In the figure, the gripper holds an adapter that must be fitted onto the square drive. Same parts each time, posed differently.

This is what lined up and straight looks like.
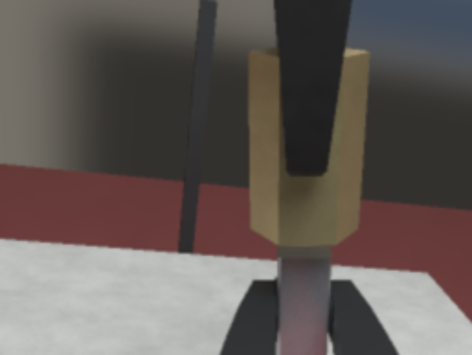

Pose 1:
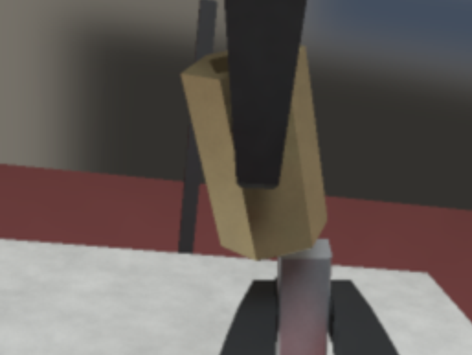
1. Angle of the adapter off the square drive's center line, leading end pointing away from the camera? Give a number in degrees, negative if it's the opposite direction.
+8
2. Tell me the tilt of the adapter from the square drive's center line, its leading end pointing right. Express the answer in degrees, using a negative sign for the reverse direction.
+9
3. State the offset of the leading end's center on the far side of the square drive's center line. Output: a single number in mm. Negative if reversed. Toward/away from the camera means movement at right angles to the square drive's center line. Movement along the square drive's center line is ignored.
-3.5
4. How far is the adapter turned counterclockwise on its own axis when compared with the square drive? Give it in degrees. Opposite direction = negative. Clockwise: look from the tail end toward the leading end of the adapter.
+10
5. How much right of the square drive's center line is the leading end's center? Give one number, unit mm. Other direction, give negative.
-7.0

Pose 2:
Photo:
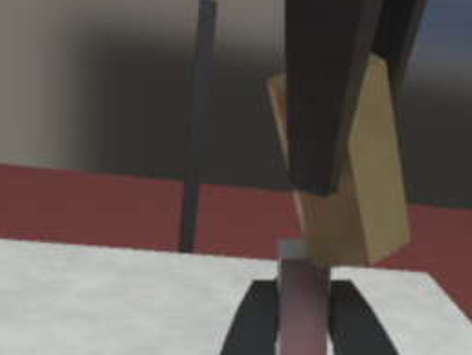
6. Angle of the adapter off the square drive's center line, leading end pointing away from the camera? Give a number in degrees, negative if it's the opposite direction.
+5
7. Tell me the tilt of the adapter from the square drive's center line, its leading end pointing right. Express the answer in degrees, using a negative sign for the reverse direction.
+13
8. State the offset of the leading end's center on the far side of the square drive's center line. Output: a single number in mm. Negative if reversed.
-3.8
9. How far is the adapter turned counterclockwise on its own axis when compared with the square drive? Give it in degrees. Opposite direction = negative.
-23
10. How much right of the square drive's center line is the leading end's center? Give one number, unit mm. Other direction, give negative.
+12.4

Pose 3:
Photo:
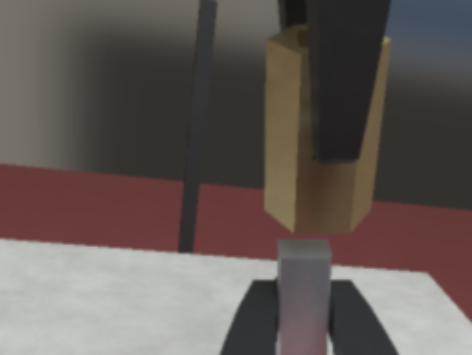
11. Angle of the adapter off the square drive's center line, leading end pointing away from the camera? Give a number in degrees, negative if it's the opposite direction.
+10
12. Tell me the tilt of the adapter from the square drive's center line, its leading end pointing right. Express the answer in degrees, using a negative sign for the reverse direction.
-1
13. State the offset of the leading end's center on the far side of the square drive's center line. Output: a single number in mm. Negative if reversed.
+4.2
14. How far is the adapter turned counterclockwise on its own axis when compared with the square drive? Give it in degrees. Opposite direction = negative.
+1
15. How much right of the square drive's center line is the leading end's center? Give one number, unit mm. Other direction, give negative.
+3.1
